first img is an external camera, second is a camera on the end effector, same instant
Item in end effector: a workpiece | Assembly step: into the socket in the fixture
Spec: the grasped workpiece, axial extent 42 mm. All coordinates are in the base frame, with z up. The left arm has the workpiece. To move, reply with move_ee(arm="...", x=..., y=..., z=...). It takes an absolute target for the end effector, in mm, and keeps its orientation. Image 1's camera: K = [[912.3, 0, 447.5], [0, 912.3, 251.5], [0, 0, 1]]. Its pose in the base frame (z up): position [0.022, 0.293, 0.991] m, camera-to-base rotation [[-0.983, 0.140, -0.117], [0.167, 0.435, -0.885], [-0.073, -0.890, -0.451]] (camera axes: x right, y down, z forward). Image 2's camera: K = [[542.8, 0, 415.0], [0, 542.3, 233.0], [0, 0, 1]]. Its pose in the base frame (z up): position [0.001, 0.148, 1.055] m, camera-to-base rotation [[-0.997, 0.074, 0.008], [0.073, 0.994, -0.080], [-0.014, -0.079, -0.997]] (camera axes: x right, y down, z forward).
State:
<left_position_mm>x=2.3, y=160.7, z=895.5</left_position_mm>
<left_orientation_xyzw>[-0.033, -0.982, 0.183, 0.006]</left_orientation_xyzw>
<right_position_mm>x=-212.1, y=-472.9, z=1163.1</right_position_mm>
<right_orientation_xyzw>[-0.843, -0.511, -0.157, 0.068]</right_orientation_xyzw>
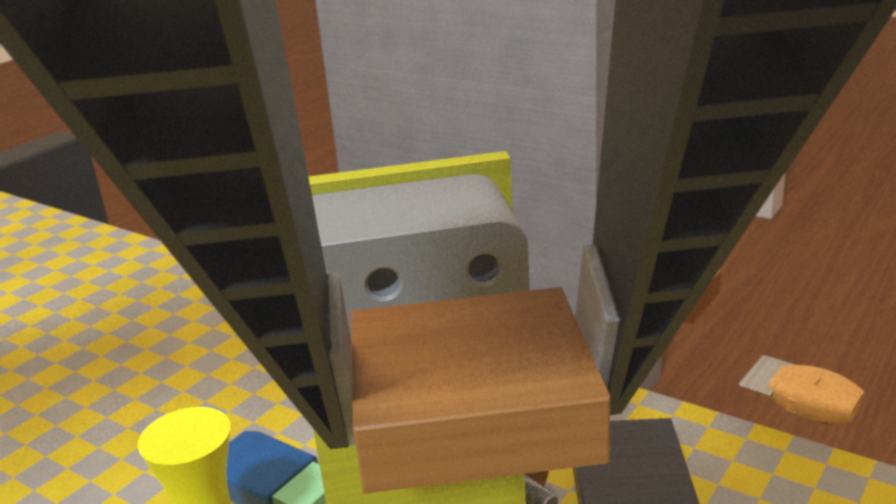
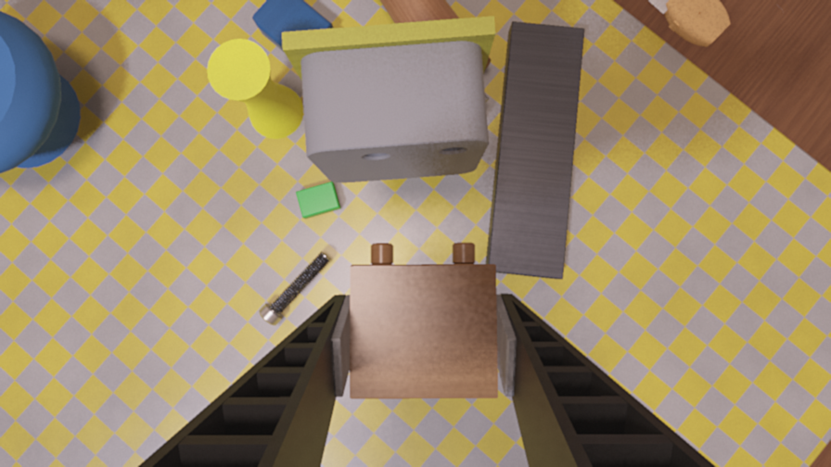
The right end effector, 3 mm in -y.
move_ee(arm="right", x=-212.1, y=-475.9, z=1163.1)

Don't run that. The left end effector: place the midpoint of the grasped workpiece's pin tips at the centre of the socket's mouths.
move_ee(arm="left", x=2.8, y=133.1, z=888.8)
